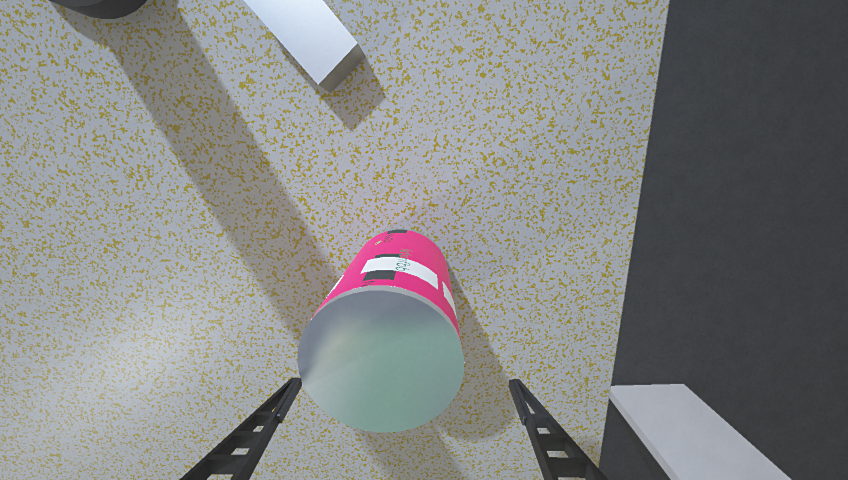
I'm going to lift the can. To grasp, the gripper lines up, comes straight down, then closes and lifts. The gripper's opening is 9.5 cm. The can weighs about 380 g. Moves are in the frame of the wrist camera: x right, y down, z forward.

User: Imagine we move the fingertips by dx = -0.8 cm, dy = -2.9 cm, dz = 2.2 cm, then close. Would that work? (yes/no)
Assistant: yes
